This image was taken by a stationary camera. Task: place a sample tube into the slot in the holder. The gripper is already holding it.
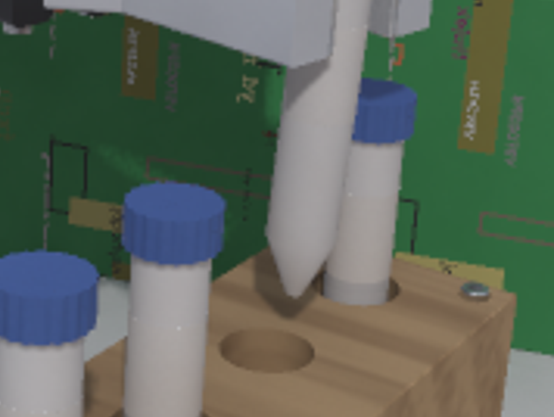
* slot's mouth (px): (266,350)
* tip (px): (293,292)
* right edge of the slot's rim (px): (314,353)
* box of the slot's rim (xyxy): [218, 328, 314, 373]
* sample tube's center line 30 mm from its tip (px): (318,115)
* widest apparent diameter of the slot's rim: 96 px
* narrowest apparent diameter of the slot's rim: 44 px
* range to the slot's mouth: 29.4 cm
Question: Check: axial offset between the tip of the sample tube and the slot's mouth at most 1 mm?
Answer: no
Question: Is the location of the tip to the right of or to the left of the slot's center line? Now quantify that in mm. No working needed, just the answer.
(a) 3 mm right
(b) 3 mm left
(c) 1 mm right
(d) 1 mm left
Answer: a
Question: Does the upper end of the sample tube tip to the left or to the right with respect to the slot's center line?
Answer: right
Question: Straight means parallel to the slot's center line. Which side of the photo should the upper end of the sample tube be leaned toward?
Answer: The left.
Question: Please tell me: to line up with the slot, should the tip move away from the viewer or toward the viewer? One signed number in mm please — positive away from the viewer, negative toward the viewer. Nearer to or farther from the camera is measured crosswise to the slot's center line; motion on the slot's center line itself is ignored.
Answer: -3
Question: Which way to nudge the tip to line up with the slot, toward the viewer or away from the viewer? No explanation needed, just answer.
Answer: toward
